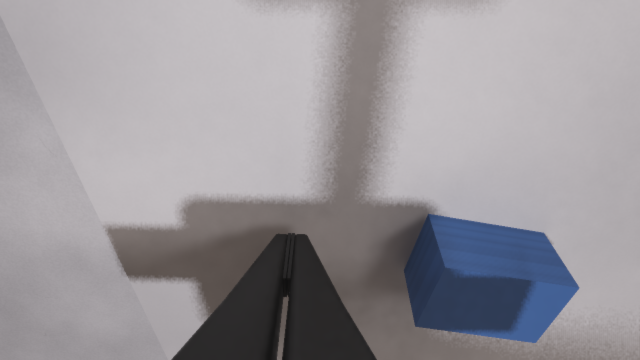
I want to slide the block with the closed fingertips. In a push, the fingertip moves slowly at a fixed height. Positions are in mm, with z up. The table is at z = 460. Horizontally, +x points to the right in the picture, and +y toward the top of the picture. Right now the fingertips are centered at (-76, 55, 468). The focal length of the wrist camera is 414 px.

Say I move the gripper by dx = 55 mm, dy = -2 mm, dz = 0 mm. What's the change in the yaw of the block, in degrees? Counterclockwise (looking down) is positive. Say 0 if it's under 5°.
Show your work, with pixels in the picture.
The push goes from (291, 241) to (458, 247).
In the picture, it goes mostly right.
The center of mass is at (481, 278). Projected to the push's height, it's at (478, 269).
The push's line passes above the center of mass.
Pushing right, above the center of mass, turns it clockwise.
Answer: -17

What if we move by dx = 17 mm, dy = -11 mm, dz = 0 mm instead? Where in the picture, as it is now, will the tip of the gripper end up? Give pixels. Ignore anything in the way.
(342, 266)

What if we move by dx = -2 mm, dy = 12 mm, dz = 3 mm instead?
(283, 221)
